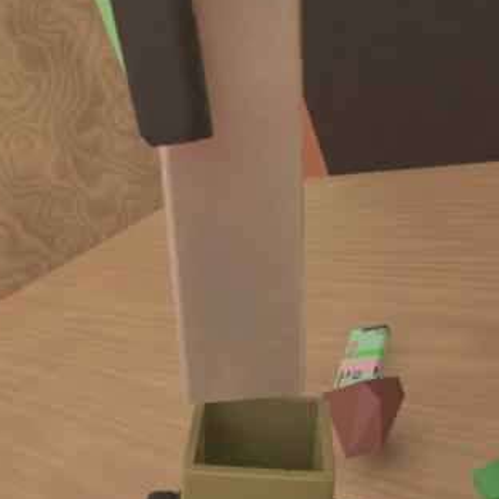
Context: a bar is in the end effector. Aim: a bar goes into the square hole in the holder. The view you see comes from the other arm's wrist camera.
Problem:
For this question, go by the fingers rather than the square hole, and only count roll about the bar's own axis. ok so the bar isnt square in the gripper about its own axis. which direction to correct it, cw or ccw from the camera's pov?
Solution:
cw
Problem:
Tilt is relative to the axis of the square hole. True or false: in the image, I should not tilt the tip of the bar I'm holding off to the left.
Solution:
False
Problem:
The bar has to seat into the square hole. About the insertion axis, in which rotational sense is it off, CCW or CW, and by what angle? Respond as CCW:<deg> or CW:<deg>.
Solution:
CCW:7
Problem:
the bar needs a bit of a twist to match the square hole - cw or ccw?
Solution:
cw
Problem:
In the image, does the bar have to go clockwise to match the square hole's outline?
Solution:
Yes.
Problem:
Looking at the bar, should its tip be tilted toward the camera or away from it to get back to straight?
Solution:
toward
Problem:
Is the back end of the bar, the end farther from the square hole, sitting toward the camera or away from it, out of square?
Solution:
Toward the camera
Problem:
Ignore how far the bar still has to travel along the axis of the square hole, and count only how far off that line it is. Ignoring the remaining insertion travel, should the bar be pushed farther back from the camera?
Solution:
No.
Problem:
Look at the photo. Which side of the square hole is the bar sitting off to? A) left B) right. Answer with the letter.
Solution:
A
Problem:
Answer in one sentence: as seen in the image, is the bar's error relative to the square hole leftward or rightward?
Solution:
Its error is leftward.
